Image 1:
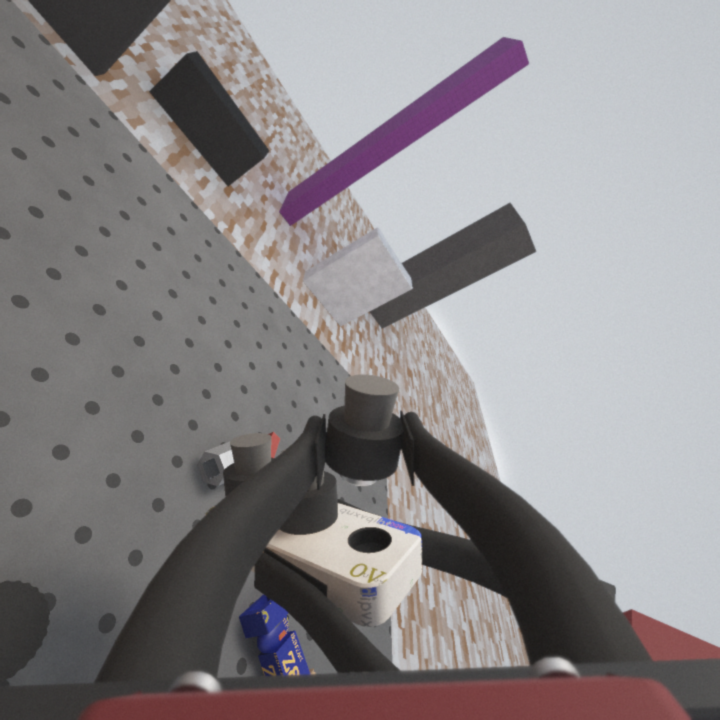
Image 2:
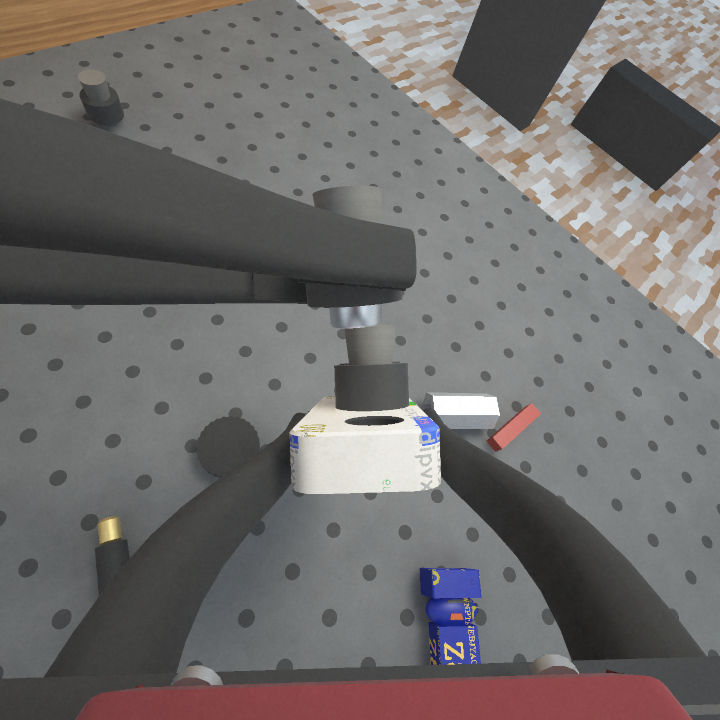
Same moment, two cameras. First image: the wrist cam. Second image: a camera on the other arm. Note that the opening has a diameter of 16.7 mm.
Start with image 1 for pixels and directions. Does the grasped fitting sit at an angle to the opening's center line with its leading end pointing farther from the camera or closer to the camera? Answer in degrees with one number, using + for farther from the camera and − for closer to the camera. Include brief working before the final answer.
If it were straight, the grasped fitting would be seen about 66° from end-on
It's seen about 57° from end-on
Its rear end leans 66 - 57 = 9° closer to the camera, so its leading end points farther from the camera
=> 9
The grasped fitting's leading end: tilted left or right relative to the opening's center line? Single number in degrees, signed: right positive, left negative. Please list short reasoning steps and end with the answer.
Leading end at (358, 474)
30 mm back along its center line: (369, 403)
If it were straight, that would be at (355, 399)
The difference has a component of 13.4 px right
At about 2.68 px/mm, that's 13.4 / 2.68 = 5.0 mm
Its rear end leans asin(5.0 / 30) = 10° that way, so its leading end points left
=> -10
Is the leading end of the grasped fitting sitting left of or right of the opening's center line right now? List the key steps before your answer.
Leading end at (358, 474), opening at (369, 539)
Gap along the axis ≈ 29.6 mm
Pushed straight in, it lands at (361, 544)
Its miss has a component of 8.1 px left
Scale that way ≈ 2.47 px/mm
Offset = 8.1 / 2.47 = 3.3 mm
=> left
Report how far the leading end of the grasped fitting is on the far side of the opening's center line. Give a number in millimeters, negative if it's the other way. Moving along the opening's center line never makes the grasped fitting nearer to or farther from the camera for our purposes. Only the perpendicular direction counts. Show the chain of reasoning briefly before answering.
Image 1: leading end at (358, 474), opening at (369, 539)
Image 2: leading end at (356, 324), opening at (374, 420)
Let g be the gap along the axis, d the offset away from image 1's camera, and s the offset to the right in image 1
s ≈ -3.3 mm
In image 1 it looks 23.3 mm out along the axis: 0.84 g + 0.54 d + 0.01 s = 23.3
In image 2 it looks -4.4 mm across the axis (right is positive): 0.81 d + 0.58 s = -4.4
Solving: g = 29.8 mm, d = -3.1 mm
=> -3.1
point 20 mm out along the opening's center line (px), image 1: (367, 493)
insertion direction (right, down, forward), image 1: [0.04, 0.99, 0.15]
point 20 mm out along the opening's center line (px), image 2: (372, 354)
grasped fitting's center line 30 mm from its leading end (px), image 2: (349, 221)
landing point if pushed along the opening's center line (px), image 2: (360, 420)
